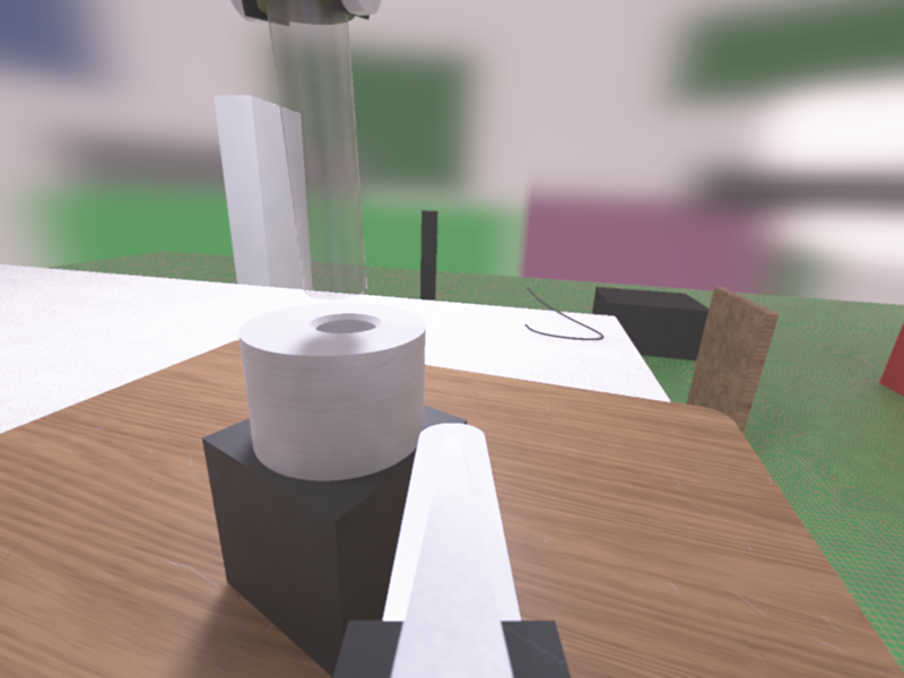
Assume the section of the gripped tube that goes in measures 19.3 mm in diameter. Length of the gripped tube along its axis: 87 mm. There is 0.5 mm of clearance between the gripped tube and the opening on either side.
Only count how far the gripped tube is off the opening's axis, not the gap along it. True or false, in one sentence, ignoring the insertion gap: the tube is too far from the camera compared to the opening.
False, it is not too far from the camera.
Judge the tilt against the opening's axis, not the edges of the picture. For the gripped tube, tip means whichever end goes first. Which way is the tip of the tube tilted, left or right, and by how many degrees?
Right, 3 degrees
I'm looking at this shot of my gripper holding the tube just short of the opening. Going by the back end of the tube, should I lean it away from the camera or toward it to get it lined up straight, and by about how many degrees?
Away from the camera, 4°
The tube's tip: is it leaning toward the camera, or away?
away
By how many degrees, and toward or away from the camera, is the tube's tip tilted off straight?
4 degrees, away from the camera.
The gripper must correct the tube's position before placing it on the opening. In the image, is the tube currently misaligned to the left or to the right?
To the left
